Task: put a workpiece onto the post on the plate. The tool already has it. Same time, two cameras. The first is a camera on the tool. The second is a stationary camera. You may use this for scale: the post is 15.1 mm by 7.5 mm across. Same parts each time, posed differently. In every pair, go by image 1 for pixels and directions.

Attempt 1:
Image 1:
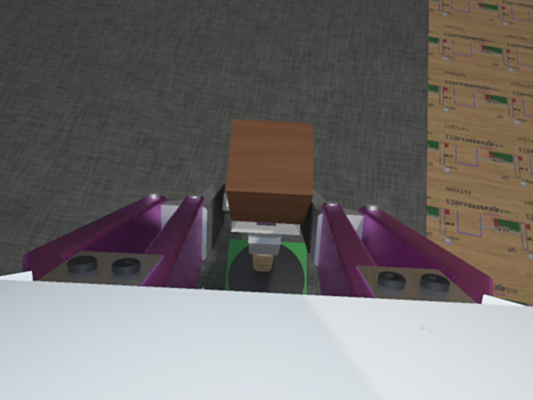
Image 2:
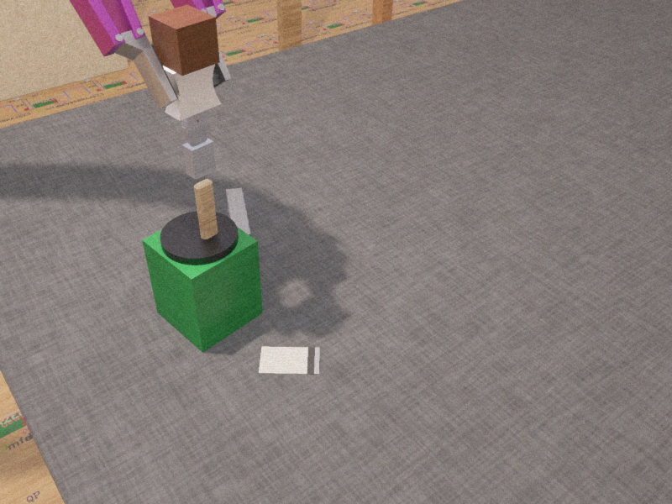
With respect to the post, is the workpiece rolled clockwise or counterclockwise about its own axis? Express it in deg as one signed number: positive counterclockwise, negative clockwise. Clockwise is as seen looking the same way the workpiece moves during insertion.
0
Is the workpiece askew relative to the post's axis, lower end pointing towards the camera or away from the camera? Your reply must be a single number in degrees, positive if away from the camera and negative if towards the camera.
0
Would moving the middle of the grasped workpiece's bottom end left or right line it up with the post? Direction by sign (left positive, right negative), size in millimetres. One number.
0

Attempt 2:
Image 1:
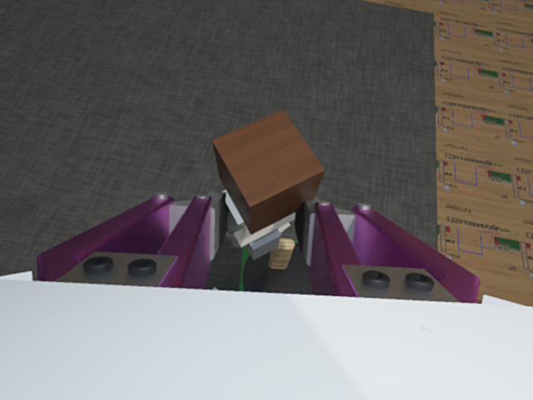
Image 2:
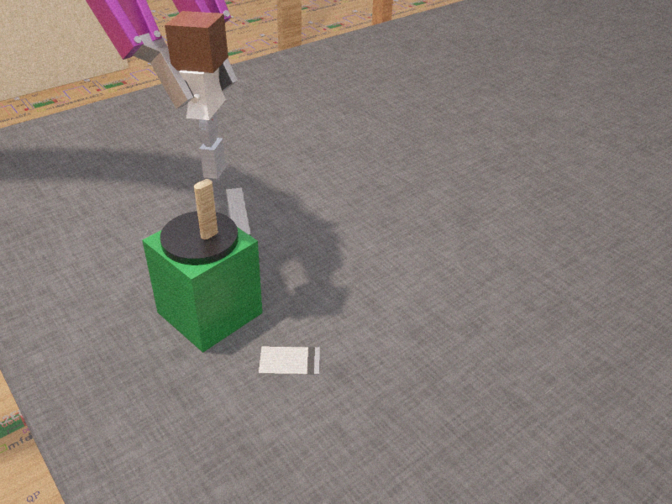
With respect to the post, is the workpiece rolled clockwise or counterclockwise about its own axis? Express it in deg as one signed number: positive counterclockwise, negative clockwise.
32
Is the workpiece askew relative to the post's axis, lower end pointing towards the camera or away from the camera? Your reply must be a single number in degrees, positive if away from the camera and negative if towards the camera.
3
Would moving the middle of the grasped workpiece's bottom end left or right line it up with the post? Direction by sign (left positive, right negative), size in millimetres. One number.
-14

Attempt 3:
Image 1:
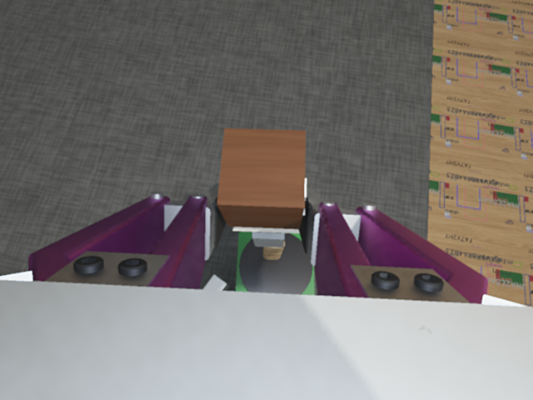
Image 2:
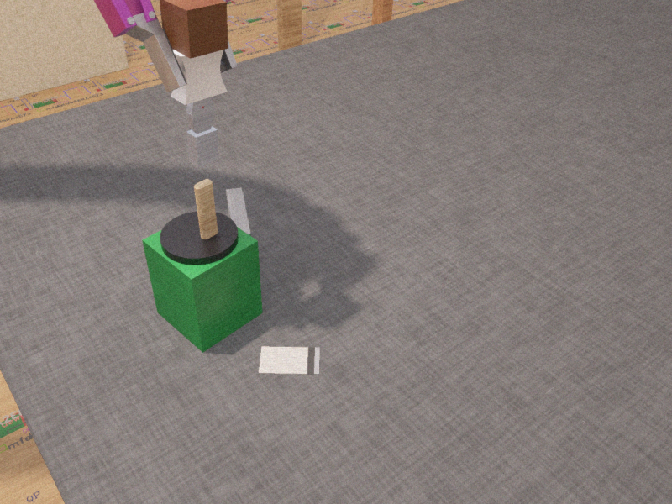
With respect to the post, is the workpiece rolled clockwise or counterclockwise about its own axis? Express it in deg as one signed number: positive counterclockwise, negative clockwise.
-1
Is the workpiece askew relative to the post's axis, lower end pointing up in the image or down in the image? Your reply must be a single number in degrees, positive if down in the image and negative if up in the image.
0
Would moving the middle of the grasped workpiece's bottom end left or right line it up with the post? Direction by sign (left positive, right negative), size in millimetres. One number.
-4
